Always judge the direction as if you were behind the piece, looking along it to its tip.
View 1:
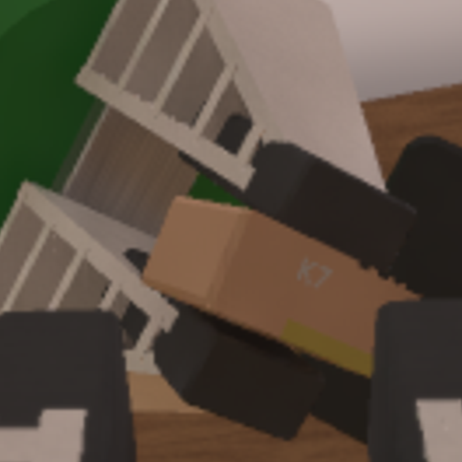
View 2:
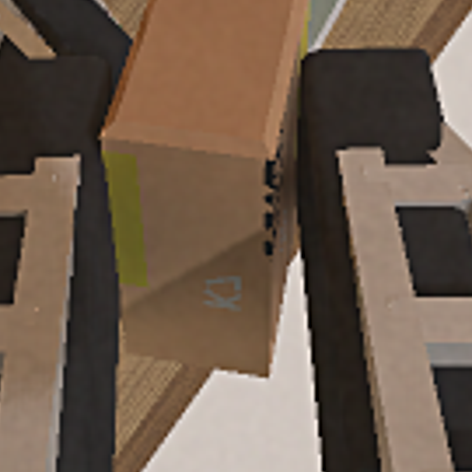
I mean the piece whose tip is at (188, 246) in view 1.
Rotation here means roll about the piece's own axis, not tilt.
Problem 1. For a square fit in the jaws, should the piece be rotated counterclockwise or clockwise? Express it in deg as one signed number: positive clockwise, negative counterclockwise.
-12
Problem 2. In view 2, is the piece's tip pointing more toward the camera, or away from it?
Away
